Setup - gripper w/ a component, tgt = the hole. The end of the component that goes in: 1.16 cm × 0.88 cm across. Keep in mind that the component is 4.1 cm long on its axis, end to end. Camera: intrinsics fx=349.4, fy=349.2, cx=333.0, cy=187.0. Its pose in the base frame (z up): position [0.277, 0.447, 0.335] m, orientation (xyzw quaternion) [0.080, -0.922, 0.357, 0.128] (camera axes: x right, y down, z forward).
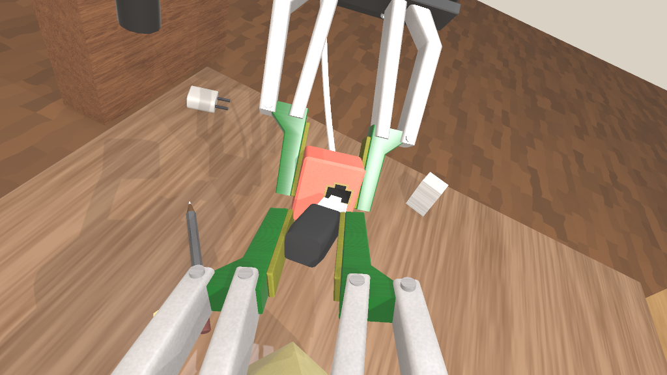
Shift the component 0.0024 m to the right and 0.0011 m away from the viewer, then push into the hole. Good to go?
No. Tilt the component's rear end 19 degrees to the right and 9 degrees away from the viewer, pivoting on its tip. Turn it 4 degrees clockwise, as seen from its rear end. Then make that move, and slide it straight in.
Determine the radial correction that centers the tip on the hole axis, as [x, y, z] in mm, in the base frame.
[-2.7, 0.0, -0.1]
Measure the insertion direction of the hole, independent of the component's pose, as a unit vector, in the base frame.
[0.00, -0.93, -0.36]
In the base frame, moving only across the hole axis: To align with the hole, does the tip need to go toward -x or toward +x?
-x
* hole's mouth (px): (338, 195)
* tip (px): (334, 206)
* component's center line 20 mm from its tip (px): (320, 225)
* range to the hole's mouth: 17.4 cm
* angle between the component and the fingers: 15 degrees
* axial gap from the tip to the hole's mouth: 0.0128 m
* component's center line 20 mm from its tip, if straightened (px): (337, 231)
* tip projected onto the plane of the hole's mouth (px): (332, 193)
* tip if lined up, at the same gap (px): (339, 208)
